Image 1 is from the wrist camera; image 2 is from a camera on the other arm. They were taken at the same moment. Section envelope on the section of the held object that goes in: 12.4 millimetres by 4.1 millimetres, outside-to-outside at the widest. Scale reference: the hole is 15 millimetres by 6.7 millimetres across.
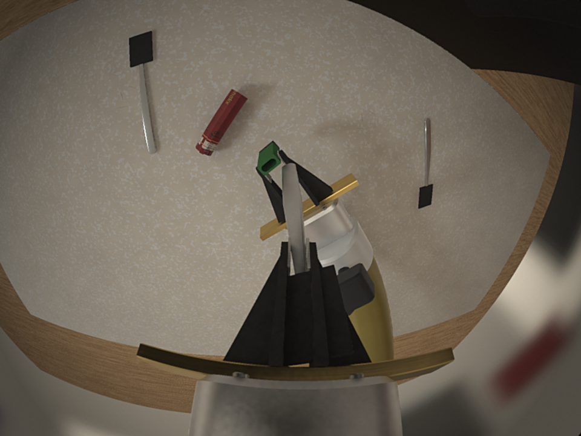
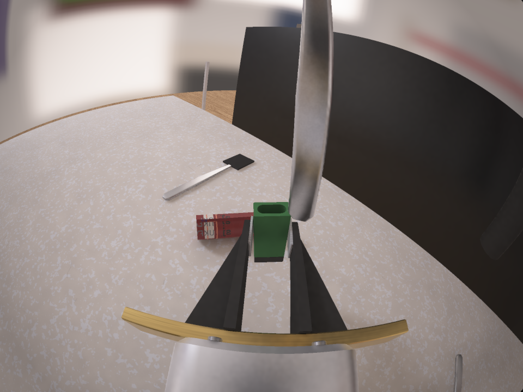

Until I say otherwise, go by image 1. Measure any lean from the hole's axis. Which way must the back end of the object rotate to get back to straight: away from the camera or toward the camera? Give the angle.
Toward the camera, 2°
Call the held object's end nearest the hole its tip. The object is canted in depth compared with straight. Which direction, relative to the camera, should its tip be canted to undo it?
Away from the camera
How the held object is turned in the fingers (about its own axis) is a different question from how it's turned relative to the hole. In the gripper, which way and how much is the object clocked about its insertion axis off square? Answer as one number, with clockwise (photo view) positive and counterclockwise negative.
-18°
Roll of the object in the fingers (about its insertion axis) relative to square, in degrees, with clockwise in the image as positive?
-18°
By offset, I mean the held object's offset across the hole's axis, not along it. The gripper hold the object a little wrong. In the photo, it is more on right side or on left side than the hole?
Right side
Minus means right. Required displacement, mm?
16 mm
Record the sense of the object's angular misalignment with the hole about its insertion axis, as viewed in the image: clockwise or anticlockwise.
clockwise
